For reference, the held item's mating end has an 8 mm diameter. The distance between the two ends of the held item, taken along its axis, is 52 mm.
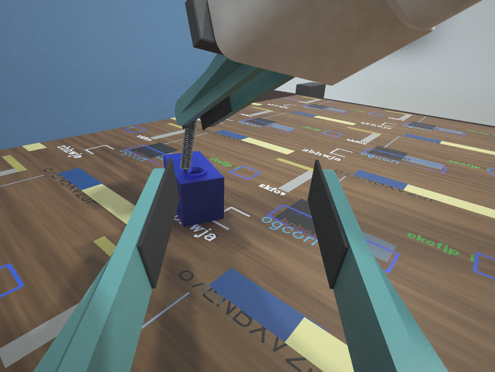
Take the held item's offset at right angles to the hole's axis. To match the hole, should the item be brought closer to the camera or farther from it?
Closer
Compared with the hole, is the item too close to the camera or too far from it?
Too far
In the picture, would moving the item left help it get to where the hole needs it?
No
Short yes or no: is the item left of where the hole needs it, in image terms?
Yes
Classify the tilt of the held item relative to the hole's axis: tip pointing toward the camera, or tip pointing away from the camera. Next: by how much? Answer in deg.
3° toward
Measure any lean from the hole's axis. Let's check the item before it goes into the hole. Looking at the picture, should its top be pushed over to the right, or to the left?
Left
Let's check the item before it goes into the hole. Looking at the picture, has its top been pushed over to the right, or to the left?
Right
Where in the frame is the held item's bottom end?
(185, 167)
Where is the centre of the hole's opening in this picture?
(195, 170)
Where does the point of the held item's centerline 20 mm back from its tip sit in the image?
(188, 142)
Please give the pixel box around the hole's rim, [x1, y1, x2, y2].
[189, 168, 201, 172]
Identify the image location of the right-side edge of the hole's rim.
(201, 170)
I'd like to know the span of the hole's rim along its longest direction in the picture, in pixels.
12
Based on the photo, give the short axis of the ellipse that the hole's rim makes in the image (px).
5
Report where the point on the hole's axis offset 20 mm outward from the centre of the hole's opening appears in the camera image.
(194, 144)
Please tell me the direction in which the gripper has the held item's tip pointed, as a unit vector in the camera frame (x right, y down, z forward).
[-0.20, 0.91, 0.36]
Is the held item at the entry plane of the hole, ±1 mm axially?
Yes
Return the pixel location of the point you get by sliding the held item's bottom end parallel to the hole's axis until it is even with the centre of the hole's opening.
(185, 168)
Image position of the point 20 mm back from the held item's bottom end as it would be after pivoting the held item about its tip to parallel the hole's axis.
(183, 142)
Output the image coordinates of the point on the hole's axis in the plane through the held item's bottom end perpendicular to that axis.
(195, 169)
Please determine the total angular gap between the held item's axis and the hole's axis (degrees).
11
